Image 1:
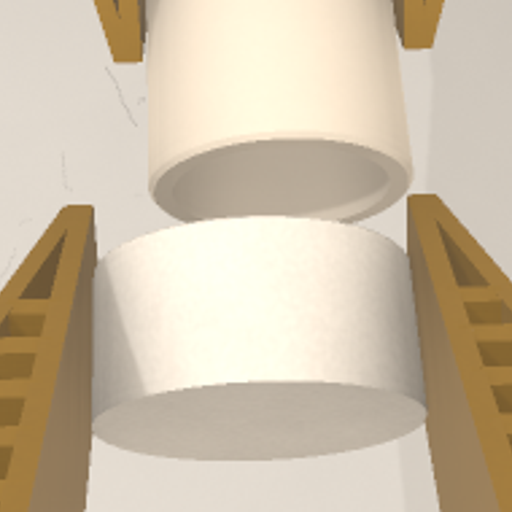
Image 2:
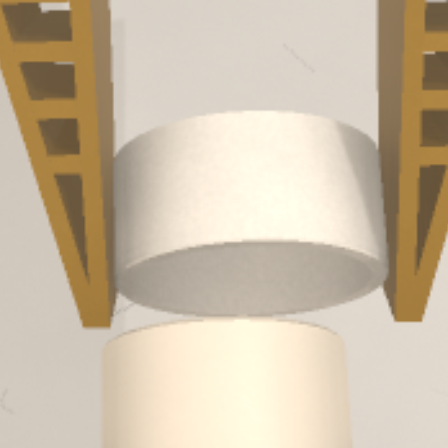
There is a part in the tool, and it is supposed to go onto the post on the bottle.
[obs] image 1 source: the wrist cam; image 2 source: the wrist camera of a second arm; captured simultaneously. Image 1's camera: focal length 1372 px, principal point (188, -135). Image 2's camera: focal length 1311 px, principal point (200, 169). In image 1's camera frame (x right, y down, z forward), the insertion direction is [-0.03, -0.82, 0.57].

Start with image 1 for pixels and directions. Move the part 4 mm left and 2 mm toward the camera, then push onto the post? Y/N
No. That move goes the wrong way. Move the part 4 mm right and 2 mm toward the camera. Then push it straight on.

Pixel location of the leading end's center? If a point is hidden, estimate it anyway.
(251, 271)

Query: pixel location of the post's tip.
(281, 190)

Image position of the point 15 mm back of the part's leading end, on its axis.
(258, 405)

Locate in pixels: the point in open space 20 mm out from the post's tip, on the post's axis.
(292, 361)

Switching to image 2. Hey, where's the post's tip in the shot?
(223, 346)

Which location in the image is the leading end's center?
(251, 282)

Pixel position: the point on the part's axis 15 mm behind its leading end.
(246, 178)

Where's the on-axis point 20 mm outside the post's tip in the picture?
(217, 202)

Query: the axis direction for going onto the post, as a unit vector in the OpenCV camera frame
[0.03, 0.93, -0.36]

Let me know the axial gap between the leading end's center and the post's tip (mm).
9 mm

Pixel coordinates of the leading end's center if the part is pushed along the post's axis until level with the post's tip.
(254, 348)

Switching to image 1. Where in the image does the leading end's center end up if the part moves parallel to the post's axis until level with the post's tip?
(247, 197)
